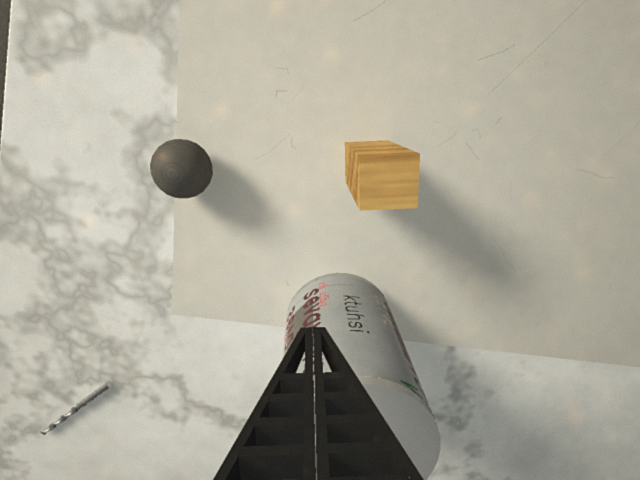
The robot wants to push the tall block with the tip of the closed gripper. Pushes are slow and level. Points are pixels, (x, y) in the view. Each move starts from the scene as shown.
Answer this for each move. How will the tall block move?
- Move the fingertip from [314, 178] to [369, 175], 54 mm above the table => It starts to tip over.
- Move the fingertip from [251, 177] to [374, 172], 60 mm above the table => It starts to tip over.
